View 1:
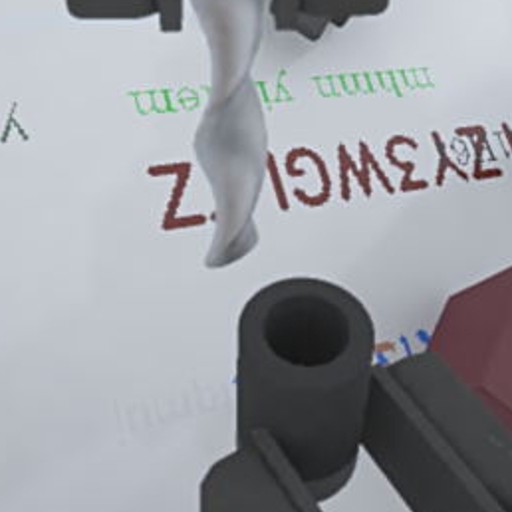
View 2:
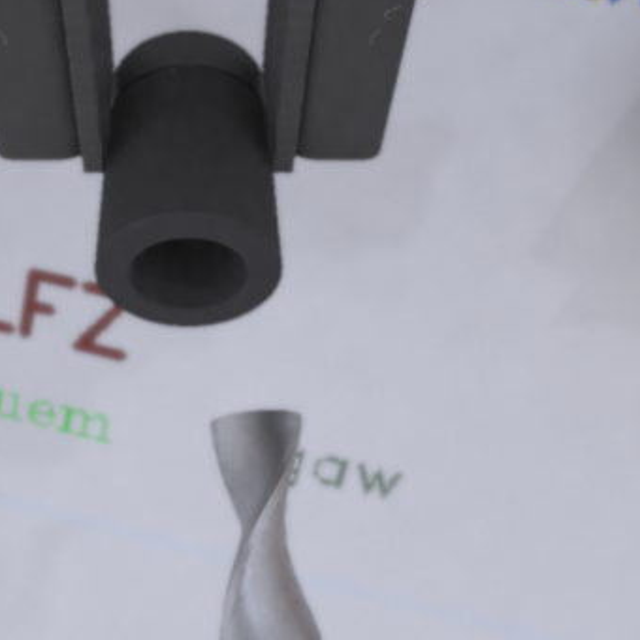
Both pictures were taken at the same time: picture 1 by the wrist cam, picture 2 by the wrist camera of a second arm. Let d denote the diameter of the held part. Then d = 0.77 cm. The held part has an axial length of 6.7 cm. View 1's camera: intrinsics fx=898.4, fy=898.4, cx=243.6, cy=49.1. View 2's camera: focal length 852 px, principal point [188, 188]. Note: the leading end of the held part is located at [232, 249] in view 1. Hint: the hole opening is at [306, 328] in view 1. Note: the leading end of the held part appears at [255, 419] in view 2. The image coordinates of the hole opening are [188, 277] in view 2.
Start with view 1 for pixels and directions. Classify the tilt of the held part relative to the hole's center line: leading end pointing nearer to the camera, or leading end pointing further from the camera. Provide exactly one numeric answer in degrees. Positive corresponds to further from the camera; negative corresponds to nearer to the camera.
0
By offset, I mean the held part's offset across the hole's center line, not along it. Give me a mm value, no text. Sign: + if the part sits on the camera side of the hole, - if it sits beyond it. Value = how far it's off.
-3.0
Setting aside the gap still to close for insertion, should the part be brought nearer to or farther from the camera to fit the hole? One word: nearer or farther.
nearer
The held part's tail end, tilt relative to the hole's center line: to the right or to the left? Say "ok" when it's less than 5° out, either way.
ok
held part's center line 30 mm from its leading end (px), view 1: [228, 24]
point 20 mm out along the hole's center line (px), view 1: [316, 201]
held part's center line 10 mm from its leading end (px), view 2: [264, 543]
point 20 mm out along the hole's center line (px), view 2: [188, 514]
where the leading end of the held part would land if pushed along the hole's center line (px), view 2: [250, 326]
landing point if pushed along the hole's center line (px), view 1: [231, 303]
